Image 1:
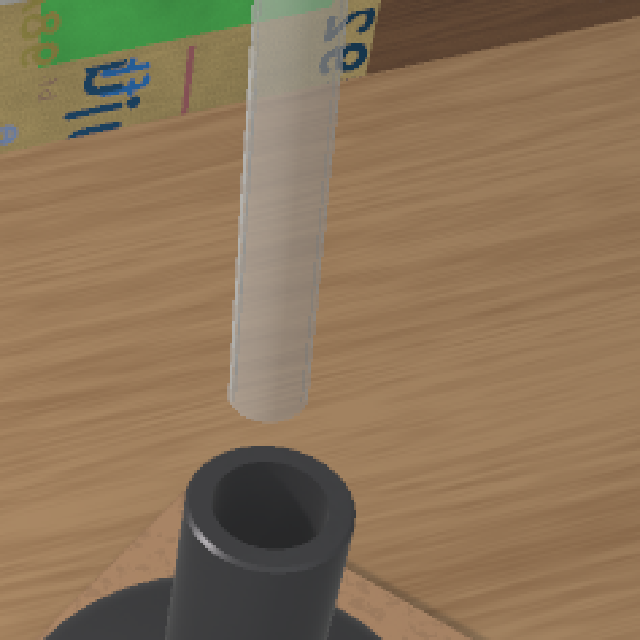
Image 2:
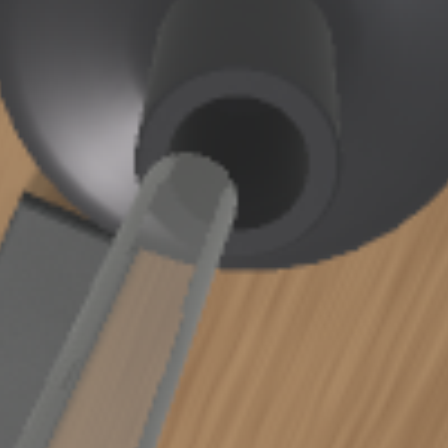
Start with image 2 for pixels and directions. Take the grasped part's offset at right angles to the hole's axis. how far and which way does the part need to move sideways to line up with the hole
3 mm right
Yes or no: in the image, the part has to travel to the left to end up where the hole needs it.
No
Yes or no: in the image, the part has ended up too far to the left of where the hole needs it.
Yes
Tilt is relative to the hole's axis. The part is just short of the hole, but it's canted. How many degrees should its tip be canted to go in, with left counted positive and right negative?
+5°
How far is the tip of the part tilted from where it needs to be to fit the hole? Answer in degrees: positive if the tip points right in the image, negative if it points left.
+5°
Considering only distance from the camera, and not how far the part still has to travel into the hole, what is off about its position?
It is too close to the camera
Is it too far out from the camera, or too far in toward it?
Too far in toward the camera, 1 mm.
